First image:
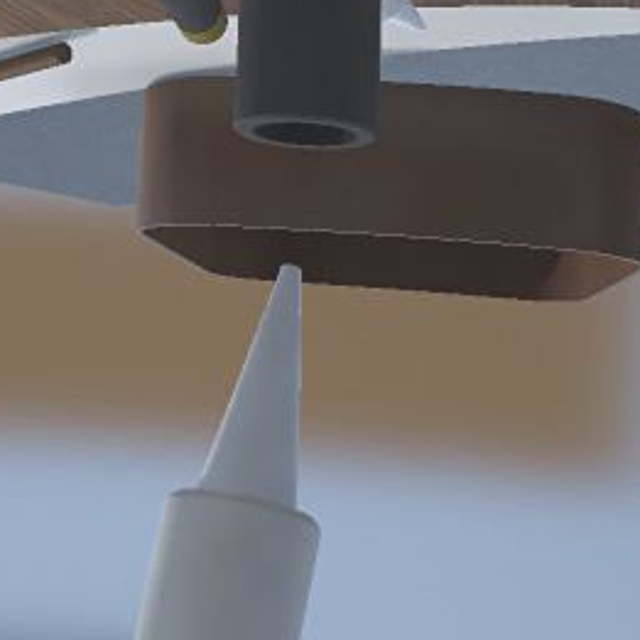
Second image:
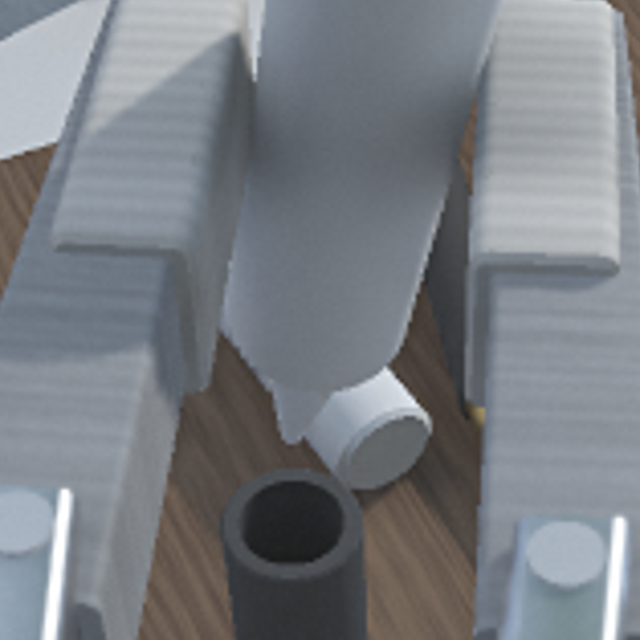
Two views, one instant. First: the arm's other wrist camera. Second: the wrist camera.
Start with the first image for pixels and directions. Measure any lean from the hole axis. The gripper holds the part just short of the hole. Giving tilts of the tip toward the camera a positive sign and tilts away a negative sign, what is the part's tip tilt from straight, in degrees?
-15.0°
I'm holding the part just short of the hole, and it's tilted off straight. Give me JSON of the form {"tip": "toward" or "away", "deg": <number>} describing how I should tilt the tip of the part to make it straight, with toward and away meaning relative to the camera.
{"tip": "toward", "deg": 15.0}
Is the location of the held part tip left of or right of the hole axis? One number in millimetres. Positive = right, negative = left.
-1
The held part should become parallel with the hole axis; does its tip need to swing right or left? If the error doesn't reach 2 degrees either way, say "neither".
Left
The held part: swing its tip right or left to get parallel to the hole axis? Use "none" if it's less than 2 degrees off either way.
Left
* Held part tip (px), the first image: (291, 268)
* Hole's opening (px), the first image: (305, 134)
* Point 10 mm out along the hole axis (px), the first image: (301, 222)
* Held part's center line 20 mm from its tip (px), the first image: (258, 441)
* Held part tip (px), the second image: (291, 434)
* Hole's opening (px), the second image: (291, 522)
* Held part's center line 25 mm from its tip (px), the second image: (314, 327)
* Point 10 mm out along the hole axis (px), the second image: (287, 468)
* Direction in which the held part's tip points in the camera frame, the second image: [-0.13, 0.55, 0.82]
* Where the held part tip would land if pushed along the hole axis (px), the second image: (298, 518)
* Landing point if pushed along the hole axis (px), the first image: (298, 134)
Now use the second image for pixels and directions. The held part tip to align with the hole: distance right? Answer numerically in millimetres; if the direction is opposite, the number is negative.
-1
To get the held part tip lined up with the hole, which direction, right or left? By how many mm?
1 mm left
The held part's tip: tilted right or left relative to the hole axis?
Left
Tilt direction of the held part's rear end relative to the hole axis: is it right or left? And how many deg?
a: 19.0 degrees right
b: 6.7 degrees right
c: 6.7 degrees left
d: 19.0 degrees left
b
